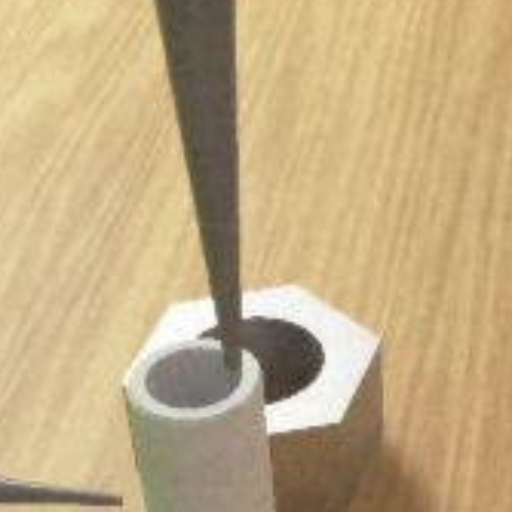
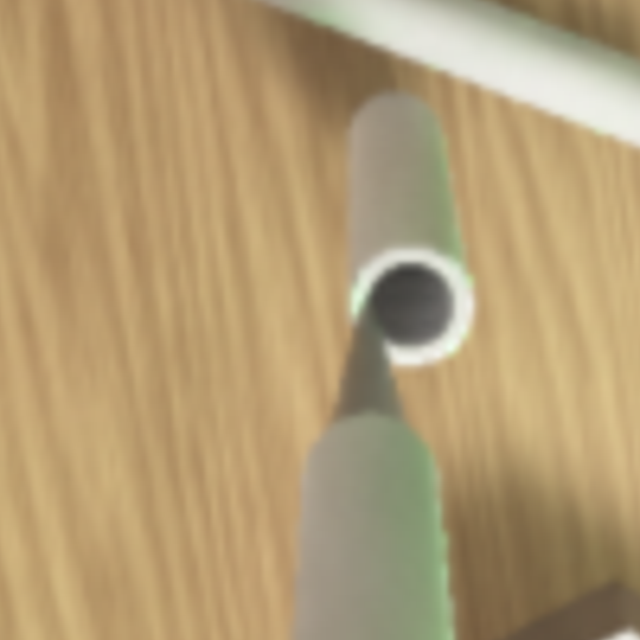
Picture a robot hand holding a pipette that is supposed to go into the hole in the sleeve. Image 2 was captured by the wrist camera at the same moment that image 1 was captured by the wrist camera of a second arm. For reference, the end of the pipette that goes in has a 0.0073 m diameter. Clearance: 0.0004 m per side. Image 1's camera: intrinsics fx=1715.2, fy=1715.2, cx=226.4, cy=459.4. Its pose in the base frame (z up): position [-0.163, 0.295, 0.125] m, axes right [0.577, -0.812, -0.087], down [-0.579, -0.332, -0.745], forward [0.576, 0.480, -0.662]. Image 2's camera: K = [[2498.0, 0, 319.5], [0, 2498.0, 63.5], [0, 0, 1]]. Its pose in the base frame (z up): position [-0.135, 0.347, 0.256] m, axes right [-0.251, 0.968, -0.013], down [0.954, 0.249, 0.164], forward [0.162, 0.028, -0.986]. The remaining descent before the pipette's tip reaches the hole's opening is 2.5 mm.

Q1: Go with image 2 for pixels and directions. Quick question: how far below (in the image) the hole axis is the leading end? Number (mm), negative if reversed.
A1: 0
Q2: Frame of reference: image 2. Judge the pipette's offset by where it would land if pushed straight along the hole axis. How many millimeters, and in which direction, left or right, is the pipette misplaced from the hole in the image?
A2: 4 mm, left
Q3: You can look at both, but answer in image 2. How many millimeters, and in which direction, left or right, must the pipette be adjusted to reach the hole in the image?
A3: 4 mm, right
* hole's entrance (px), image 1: (193, 377)
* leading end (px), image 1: (233, 364)
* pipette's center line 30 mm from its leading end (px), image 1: (197, 24)
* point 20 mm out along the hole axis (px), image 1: (166, 169)
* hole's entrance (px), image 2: (410, 305)
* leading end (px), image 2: (366, 307)
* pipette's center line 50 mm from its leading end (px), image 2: (369, 495)
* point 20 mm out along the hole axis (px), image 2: (415, 368)
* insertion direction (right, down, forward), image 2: [0.01, -0.16, 0.99]
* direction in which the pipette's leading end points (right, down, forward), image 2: [0.01, -0.16, 0.99]
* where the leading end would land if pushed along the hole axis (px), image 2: (366, 300)
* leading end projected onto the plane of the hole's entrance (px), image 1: (236, 388)
